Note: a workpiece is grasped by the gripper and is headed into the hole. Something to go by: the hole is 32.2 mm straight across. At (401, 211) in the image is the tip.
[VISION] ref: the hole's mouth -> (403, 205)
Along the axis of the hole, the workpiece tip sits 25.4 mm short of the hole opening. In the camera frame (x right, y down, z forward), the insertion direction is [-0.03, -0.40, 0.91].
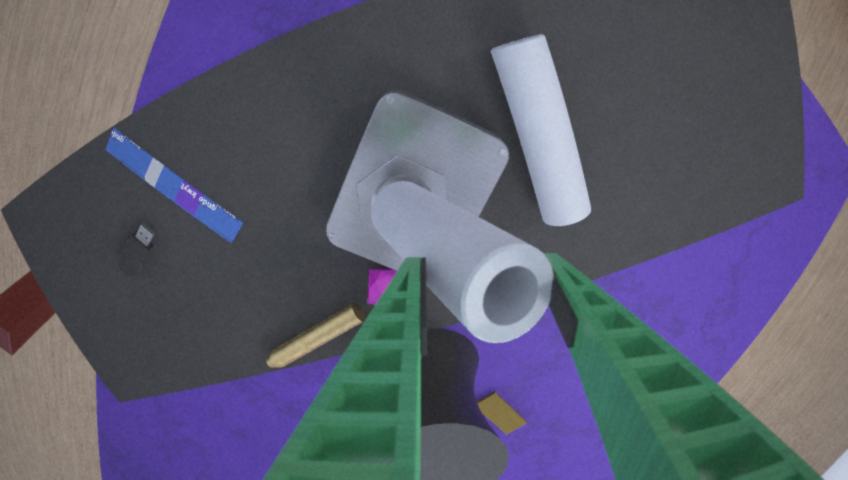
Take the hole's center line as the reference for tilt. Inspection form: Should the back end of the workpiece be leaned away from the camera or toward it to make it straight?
The back end should be leaned 7.7° away from the camera.
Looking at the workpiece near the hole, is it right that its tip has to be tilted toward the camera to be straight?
Yes
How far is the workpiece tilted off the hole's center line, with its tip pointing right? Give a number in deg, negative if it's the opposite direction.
-17.7
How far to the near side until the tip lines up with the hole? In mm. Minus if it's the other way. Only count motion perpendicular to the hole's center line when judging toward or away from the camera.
-5.3
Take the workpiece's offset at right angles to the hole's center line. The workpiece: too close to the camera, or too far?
Too close
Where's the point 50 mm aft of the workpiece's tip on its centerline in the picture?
(437, 239)
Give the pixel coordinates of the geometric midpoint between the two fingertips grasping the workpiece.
(482, 267)
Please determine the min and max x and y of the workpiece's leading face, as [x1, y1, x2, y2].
[371, 181, 430, 241]
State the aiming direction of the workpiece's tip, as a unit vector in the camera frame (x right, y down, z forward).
[-0.34, -0.28, 0.90]
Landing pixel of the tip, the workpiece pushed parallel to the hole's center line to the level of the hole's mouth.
(402, 196)
